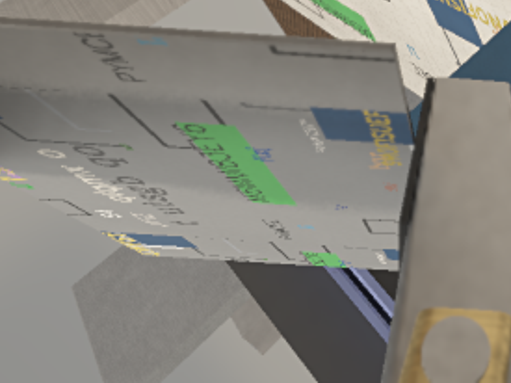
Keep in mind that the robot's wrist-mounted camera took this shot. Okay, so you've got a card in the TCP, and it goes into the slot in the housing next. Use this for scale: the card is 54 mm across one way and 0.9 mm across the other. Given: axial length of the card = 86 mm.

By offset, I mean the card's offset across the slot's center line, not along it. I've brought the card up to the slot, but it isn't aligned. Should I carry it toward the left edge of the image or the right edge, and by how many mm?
The right edge, 4.7 mm
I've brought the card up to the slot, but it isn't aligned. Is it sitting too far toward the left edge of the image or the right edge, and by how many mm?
The left edge, 4.7 mm
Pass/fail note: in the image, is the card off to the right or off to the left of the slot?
Off to the left
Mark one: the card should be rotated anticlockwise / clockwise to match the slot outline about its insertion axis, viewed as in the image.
clockwise
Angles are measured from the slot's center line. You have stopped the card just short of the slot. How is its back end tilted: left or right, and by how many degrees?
Left, 2°
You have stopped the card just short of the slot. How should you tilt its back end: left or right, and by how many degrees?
Right, 2°
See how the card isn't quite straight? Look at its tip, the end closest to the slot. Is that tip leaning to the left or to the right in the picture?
Right
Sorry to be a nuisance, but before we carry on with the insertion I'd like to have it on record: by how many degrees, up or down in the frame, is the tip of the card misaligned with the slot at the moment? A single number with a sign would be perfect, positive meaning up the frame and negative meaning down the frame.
-2°
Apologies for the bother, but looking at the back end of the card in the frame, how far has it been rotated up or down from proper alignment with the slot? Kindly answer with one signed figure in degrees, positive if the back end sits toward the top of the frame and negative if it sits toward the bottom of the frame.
+2°
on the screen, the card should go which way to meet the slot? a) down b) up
b
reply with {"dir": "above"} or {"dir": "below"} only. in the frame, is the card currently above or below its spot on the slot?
{"dir": "below"}
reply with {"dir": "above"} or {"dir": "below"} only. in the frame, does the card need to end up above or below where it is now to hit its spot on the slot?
{"dir": "above"}
